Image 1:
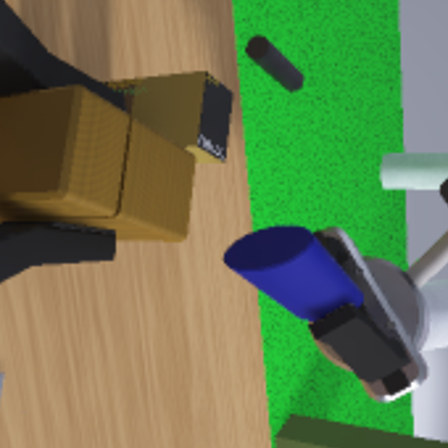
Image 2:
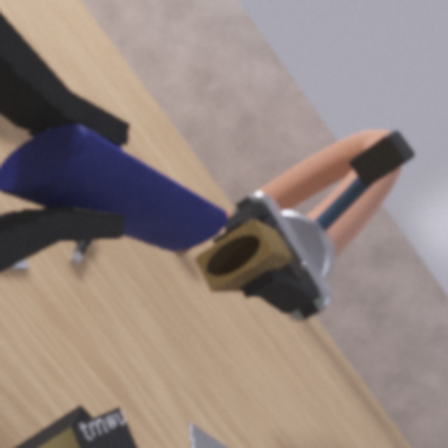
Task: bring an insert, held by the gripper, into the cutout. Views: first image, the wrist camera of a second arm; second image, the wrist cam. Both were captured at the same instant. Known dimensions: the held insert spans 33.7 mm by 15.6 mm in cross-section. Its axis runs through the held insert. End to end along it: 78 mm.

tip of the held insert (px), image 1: (266, 247)
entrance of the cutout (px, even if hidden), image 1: (125, 199)
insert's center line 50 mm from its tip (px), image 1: (309, 287)
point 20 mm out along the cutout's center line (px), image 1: (168, 216)
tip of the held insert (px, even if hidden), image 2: (192, 229)
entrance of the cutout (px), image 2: (232, 255)
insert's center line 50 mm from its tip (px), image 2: (107, 191)
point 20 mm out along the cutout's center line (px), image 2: (218, 252)
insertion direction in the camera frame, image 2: [0.39, 0.17, 0.90]
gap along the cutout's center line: 67.1 mm
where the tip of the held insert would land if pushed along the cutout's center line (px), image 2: (246, 246)
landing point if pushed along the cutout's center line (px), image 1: (155, 199)
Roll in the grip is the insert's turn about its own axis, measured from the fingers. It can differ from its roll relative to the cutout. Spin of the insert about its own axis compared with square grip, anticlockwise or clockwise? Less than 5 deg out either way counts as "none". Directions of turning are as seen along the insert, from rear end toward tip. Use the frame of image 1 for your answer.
anticlockwise
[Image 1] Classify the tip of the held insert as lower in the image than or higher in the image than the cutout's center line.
higher
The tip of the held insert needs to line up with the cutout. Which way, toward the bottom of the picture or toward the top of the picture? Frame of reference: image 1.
down
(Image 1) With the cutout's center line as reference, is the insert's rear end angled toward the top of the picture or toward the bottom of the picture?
down
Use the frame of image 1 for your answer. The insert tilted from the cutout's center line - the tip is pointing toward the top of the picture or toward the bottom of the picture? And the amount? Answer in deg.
up, 9 deg
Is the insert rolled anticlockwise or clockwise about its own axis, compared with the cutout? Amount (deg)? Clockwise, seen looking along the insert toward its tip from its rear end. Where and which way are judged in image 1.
clockwise, 15 deg
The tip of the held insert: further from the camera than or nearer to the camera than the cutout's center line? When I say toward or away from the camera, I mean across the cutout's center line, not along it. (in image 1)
nearer
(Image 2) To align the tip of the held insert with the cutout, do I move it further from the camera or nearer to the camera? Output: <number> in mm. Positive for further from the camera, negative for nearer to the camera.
6.4
